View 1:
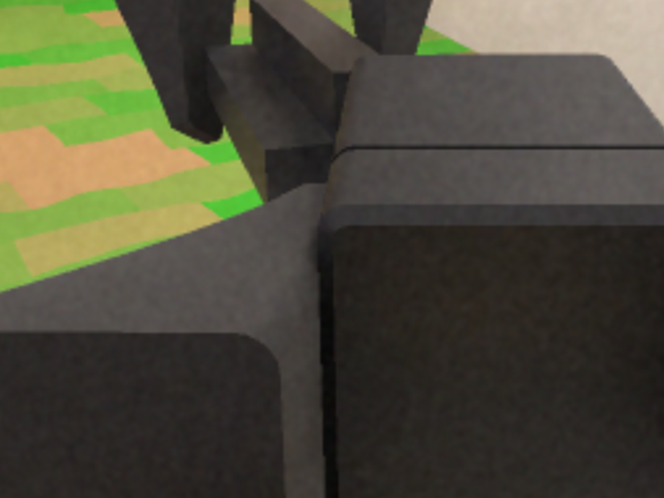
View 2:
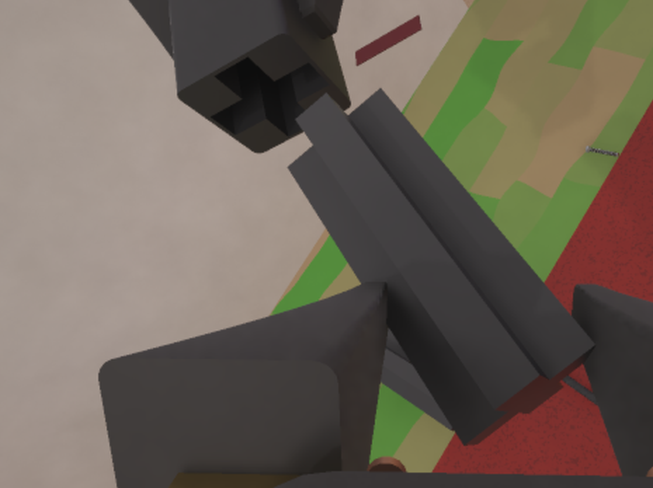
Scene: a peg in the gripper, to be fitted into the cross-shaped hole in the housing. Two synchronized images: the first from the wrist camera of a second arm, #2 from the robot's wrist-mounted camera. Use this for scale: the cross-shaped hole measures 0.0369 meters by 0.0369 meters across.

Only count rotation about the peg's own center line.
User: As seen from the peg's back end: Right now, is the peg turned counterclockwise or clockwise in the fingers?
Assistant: Counterclockwise
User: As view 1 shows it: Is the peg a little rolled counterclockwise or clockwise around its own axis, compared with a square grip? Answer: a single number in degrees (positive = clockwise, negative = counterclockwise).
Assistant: 24
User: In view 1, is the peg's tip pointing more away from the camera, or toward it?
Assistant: Toward
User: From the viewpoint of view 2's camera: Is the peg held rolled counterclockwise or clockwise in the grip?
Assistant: Counterclockwise
